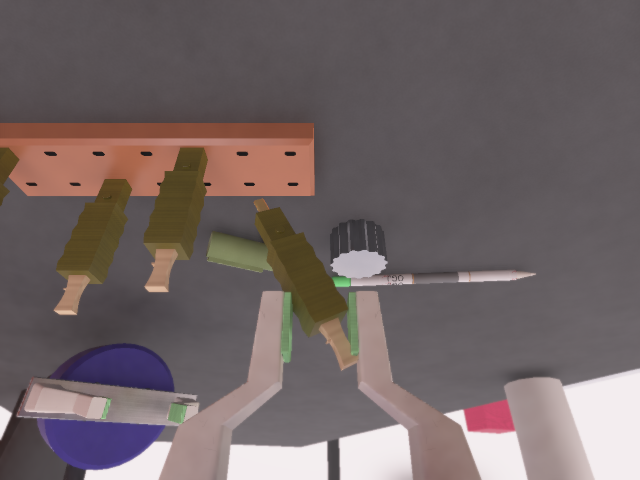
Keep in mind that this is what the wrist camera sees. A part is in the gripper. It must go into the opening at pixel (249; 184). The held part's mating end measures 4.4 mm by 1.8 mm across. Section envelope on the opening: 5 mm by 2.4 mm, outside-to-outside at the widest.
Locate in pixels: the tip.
(258, 200)

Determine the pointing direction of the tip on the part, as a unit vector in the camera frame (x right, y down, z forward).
[-0.47, -0.74, 0.47]

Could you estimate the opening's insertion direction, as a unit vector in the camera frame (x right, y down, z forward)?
[0.00, -0.83, 0.56]

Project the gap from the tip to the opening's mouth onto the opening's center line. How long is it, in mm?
22.4 mm

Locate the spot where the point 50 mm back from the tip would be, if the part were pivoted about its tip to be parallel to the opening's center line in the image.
(243, 322)

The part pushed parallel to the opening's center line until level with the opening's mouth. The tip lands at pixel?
(263, 160)

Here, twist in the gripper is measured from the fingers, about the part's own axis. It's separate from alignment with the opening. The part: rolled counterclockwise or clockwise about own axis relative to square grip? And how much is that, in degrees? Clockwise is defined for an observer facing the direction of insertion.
Can't tell exactly from this view: somewhere between 32.0 degrees clockwise and 5.0 degrees counterclockwise. A closer look or another angle would help.

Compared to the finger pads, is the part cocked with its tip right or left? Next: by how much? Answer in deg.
left, 28.2 degrees

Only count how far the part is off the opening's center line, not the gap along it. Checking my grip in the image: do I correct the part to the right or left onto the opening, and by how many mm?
Left, 4.7 mm

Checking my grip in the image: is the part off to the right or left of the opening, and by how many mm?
Right, 4.7 mm

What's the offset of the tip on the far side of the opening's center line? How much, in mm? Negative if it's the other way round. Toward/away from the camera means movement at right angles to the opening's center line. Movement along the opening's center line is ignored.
-16.1

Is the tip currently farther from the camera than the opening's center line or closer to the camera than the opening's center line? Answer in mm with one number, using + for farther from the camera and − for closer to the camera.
-16.1

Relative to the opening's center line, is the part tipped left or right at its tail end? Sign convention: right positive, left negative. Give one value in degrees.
27.8

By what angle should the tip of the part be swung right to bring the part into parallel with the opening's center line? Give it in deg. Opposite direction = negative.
27.8

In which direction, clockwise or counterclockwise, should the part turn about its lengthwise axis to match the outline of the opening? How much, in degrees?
Unclear from this view: somewhere between 2.0 degrees counterclockwise and 38.0 degrees counterclockwise. I'd look again from closer, or from another side.

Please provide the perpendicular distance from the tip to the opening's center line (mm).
16.8 mm
